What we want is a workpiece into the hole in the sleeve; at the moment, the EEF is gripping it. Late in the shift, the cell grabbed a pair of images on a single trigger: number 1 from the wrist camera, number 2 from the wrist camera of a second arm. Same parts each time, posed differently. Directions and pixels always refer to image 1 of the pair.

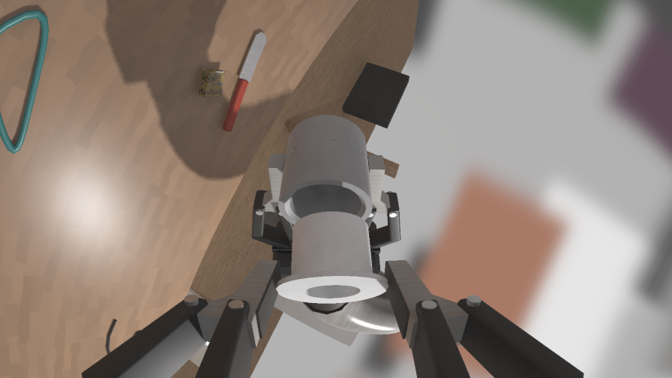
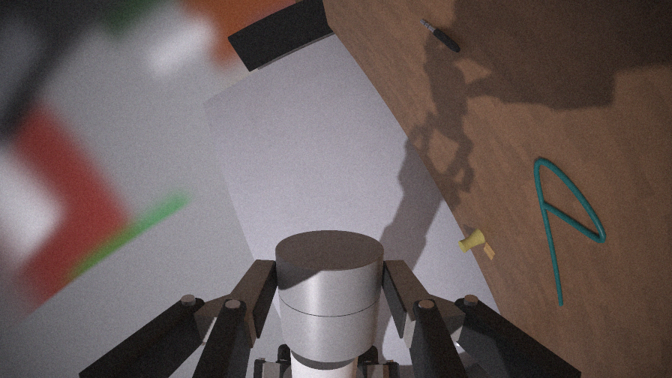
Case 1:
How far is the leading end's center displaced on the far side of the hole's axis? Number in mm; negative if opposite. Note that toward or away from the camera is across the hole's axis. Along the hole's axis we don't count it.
0.0
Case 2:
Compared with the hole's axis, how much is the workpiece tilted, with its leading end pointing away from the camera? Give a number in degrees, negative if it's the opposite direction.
-2
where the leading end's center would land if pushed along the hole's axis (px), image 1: (330, 209)
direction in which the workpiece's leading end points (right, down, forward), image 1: [-0.04, -0.81, 0.58]

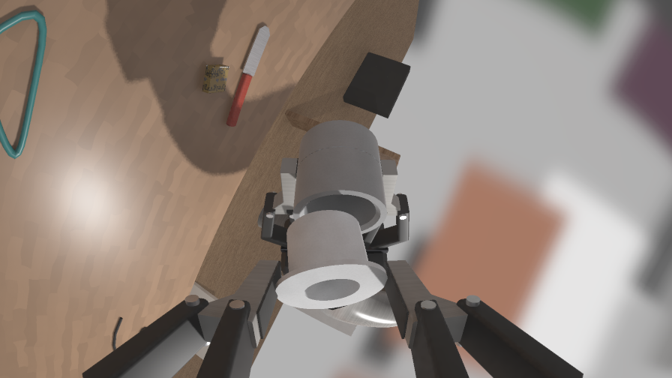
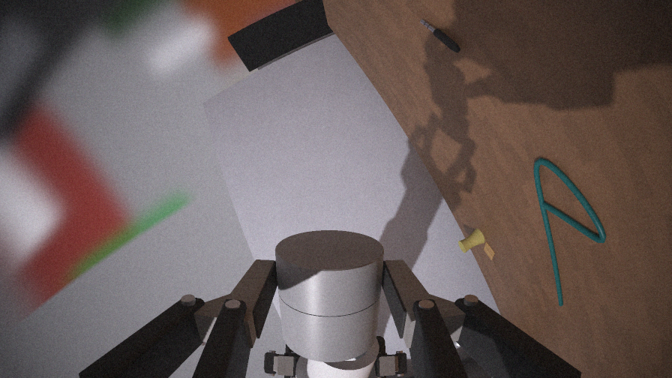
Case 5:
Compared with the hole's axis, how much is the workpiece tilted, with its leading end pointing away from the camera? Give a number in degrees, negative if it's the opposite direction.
8
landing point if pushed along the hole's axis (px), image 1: (323, 217)
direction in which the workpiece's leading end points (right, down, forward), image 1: [-0.15, -0.72, 0.68]

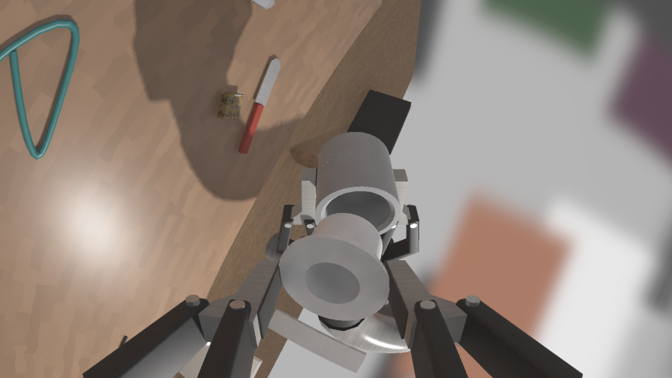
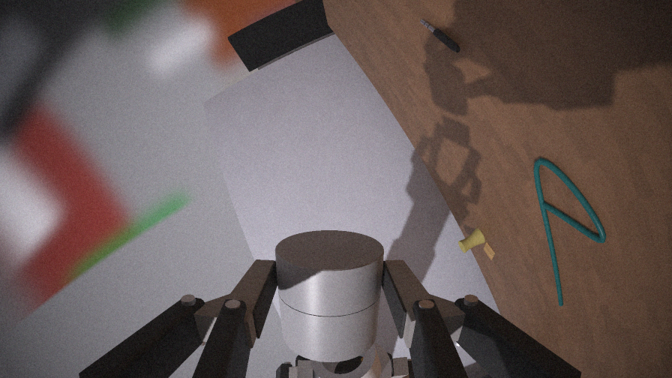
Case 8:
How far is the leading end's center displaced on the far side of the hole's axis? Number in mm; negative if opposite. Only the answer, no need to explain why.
-0.6
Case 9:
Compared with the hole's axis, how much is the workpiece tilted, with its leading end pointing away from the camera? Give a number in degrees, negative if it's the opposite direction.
23
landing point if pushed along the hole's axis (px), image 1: (346, 216)
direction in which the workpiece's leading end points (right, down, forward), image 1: [0.25, -0.41, 0.88]

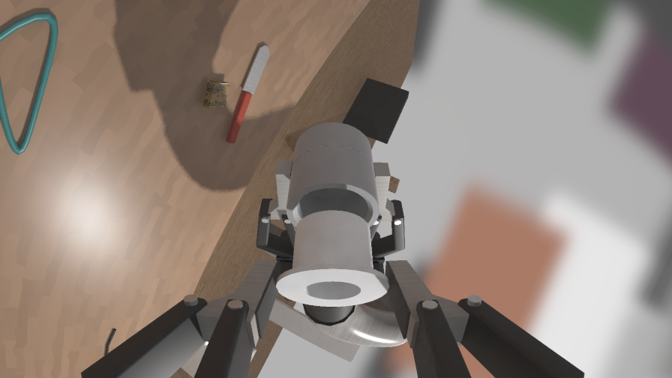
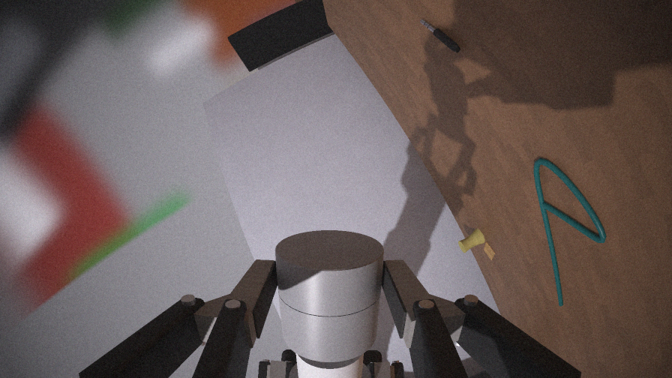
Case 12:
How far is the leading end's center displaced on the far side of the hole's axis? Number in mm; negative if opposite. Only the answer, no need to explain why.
0.0
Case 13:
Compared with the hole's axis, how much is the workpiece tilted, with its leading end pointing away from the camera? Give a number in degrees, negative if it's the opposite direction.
0
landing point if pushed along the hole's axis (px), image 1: (332, 214)
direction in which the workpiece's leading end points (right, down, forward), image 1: [0.00, -0.76, 0.65]

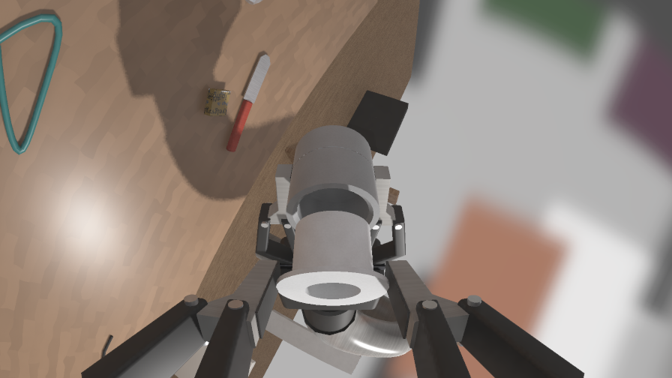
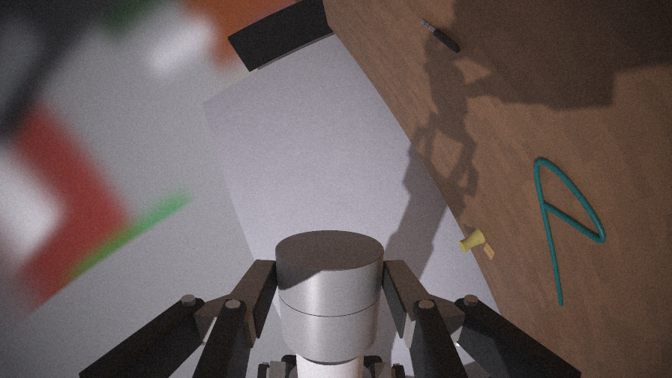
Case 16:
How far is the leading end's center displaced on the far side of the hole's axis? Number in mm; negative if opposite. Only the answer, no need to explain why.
0.2
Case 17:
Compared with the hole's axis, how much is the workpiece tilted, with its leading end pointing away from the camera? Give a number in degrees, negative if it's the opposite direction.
-5
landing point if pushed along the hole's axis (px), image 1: (332, 216)
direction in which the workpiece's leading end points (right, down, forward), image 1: [-0.01, -0.78, 0.63]

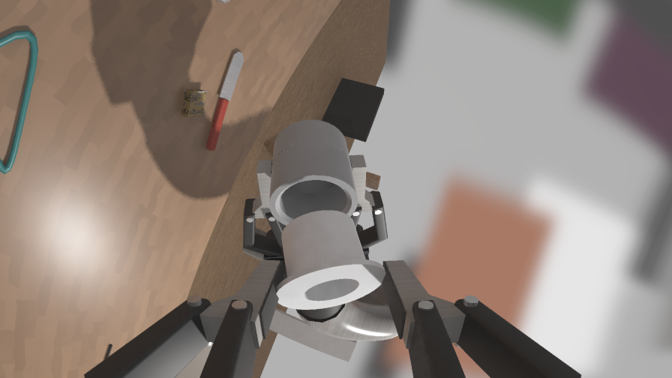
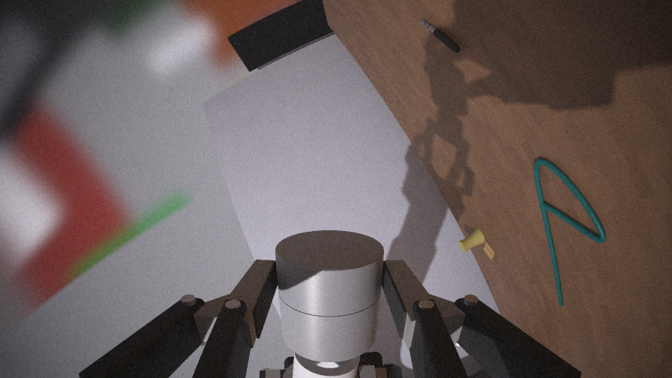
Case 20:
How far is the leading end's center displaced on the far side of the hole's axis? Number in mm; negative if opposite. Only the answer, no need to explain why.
-2.1
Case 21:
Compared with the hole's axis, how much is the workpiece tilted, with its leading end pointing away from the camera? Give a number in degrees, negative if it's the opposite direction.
0
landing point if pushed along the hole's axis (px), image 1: (316, 203)
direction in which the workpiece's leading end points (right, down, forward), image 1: [-0.23, -0.73, 0.64]
